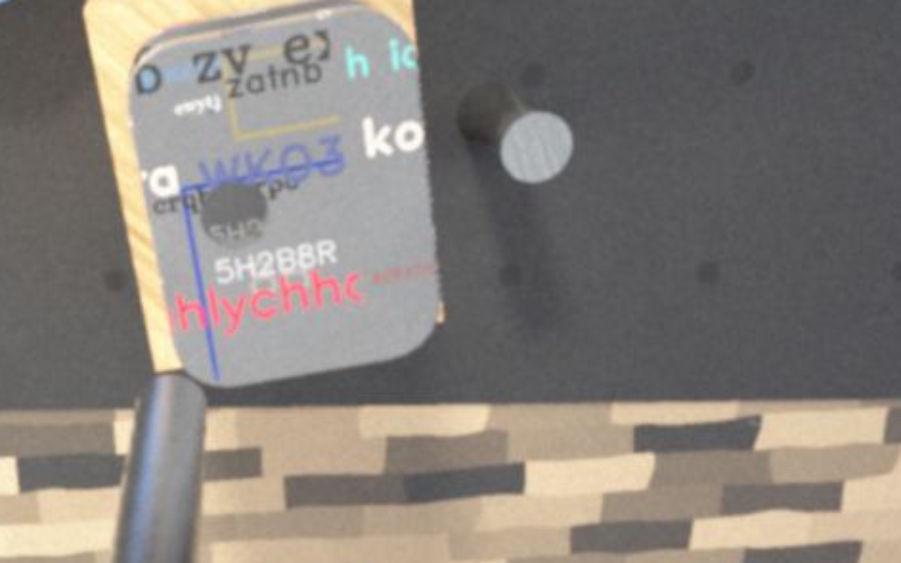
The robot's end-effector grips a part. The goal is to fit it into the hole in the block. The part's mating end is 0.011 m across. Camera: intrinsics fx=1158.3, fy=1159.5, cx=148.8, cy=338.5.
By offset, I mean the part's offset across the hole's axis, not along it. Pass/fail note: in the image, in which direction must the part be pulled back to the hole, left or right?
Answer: Right

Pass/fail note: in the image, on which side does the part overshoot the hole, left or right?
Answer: Left

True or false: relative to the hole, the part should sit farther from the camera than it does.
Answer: False

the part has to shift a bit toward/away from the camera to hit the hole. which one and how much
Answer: toward, 20 mm

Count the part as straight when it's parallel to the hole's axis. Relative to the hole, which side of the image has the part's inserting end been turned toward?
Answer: Right
